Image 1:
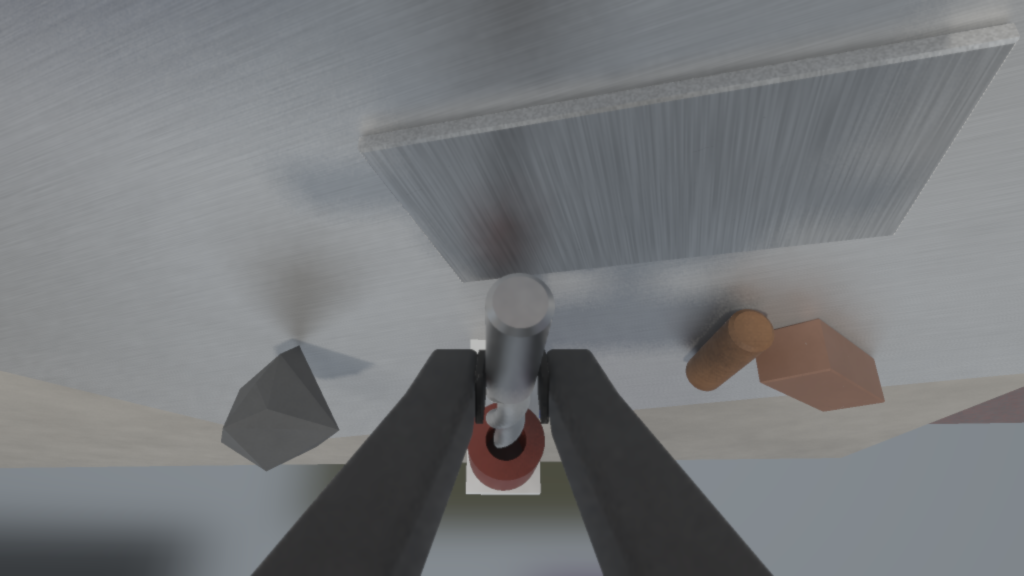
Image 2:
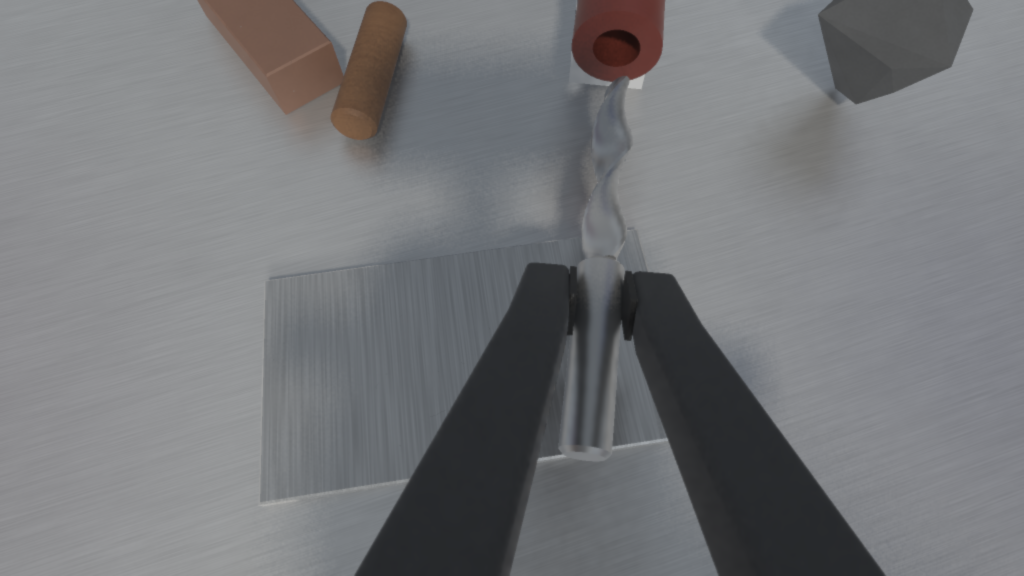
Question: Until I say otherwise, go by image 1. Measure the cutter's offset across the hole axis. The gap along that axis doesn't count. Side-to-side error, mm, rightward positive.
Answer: -1.1 mm

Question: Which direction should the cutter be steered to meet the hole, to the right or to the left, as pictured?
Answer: It should be steered to the right.

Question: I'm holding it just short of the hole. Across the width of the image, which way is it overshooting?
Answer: To the left.
